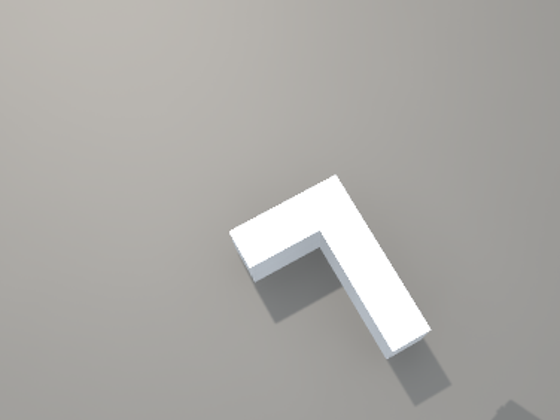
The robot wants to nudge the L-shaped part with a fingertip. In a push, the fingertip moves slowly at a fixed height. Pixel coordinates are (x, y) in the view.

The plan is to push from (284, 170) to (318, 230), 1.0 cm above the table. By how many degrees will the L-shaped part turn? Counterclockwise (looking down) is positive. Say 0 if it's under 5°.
0
